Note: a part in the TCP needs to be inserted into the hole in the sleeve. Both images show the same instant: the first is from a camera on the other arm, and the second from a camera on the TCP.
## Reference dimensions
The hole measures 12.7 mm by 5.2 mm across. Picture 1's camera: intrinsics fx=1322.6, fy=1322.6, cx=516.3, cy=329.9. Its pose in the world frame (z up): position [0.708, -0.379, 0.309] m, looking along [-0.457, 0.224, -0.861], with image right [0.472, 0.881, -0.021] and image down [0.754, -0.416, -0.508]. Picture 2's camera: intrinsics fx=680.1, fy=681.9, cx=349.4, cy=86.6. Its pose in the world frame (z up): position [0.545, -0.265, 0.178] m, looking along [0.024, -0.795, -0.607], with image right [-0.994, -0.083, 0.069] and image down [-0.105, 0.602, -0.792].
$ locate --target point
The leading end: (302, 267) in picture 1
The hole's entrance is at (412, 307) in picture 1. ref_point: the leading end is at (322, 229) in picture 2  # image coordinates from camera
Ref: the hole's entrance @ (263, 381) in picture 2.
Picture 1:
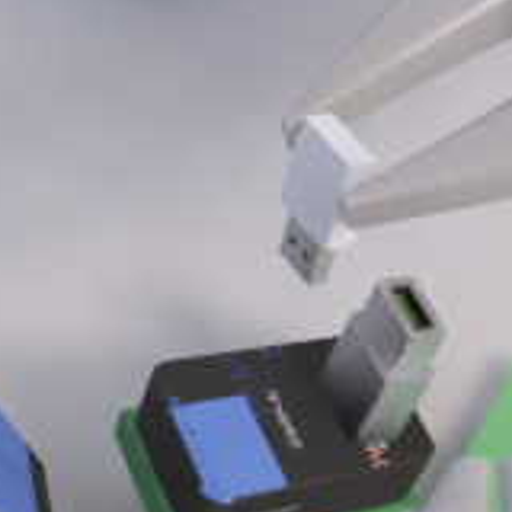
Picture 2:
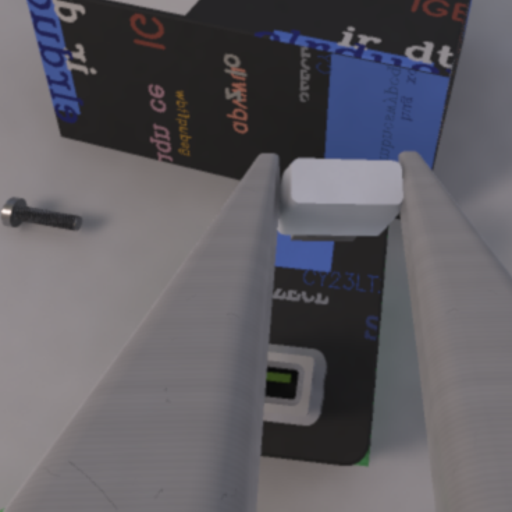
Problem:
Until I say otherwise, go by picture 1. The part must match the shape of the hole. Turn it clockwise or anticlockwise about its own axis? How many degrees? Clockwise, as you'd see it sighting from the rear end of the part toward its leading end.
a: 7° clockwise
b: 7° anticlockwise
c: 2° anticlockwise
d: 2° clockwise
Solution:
a
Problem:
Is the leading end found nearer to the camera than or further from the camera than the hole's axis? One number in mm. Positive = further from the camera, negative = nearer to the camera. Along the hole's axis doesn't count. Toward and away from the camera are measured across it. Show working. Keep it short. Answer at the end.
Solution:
Leading end at (302, 267), hole at (412, 307)
Gap along the axis ≈ 8.5 mm
Pushed straight in, it lands at (290, 294)
Its miss has a component of 41.7 px nearer to the camera
Scale that way ≈ 3.11 px/mm
Offset = 41.7 / 3.11 = 13.4 mm
Final answer: -13.4
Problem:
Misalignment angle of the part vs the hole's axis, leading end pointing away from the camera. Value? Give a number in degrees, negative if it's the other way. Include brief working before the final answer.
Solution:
If it were straight, the part would be seen about 48° from end-on
It's seen about 53° from end-on
Its rear end leans 53 - 48 = 5° further from the camera, so its leading end points nearer to the camera
Final answer: -5
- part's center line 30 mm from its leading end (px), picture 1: (337, 150)
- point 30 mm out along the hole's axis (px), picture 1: (462, 212)
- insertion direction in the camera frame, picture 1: [-0.40, 0.65, 0.65]
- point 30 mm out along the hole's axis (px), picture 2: (244, 378)
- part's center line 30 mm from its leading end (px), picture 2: (344, 186)
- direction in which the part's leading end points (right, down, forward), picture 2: [-0.15, 0.40, 0.90]
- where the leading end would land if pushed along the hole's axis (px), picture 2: (322, 238)
